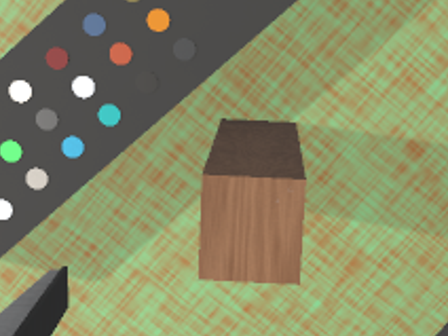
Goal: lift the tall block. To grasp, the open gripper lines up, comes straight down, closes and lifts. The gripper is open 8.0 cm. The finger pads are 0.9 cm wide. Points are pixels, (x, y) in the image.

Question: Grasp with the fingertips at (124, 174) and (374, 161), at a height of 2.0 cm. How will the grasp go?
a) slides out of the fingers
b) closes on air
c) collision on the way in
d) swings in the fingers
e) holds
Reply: e
